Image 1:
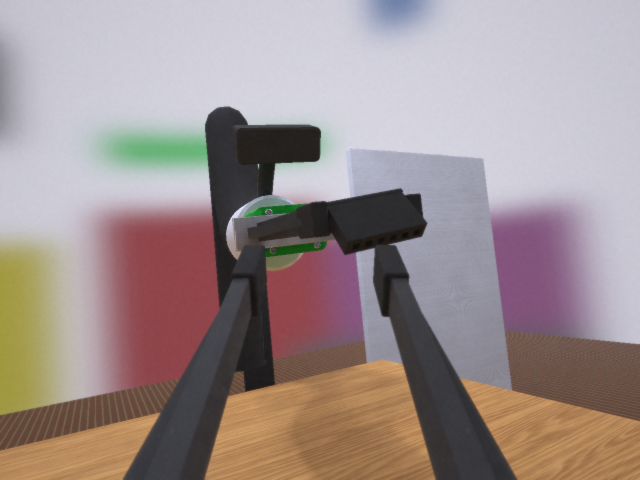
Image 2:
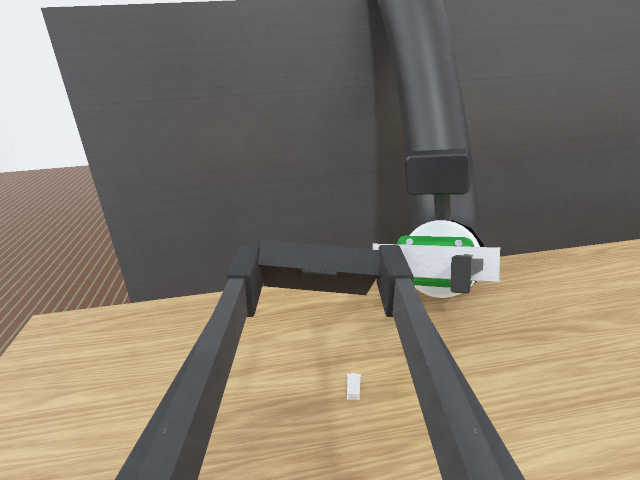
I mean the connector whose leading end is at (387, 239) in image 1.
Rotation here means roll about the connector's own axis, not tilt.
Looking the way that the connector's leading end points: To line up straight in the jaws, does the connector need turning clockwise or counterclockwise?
counterclockwise
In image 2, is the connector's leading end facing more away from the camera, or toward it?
away
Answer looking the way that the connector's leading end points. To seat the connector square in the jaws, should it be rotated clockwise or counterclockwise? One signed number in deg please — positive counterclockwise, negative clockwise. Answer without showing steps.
+4.1
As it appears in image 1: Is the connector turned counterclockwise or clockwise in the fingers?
counterclockwise
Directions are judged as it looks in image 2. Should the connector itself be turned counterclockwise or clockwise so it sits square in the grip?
counterclockwise
